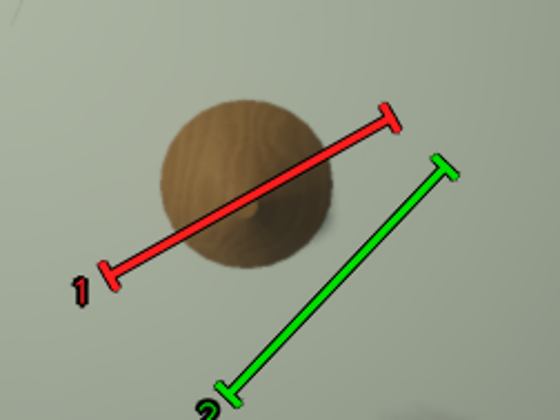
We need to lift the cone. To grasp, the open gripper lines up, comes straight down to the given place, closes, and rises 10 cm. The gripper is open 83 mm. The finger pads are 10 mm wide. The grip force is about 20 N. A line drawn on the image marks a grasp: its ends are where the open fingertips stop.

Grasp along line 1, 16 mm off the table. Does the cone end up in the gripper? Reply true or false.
false
